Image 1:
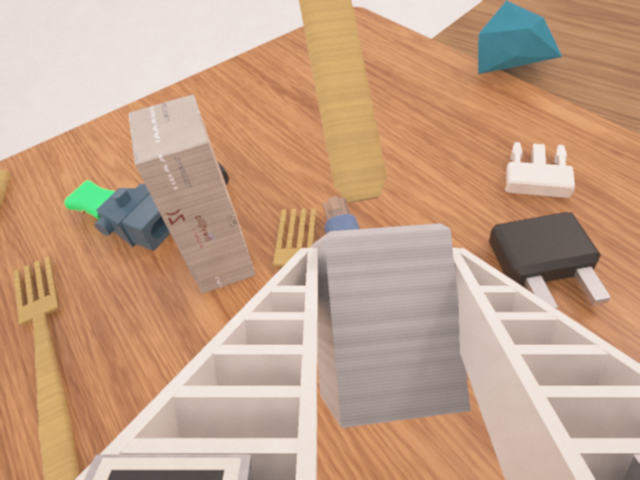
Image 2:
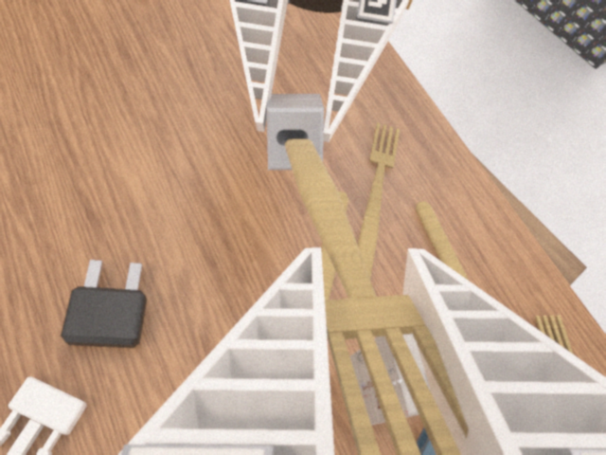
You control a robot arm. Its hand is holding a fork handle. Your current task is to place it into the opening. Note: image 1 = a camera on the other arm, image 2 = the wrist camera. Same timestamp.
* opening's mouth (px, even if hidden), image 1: (378, 233)
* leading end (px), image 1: (364, 199)
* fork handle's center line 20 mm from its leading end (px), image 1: (347, 113)
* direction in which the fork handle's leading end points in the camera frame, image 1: [0.18, 0.98, -0.07]
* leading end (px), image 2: (297, 142)
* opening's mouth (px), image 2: (292, 137)
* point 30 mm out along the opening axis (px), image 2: (292, 157)
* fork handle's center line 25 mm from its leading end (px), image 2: (305, 160)
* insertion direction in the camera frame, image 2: [-0.02, -0.44, 0.90]
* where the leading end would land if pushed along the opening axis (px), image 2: (297, 138)
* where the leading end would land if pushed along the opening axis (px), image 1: (367, 234)
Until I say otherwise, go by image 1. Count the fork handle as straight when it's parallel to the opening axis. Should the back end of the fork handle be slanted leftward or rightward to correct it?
It should be slanted rightward.
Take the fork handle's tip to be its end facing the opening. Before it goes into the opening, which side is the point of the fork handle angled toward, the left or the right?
It's angled toward the right.
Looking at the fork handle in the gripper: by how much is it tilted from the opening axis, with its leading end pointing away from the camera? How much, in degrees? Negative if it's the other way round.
2
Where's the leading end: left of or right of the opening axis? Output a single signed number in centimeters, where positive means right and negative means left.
-0.25
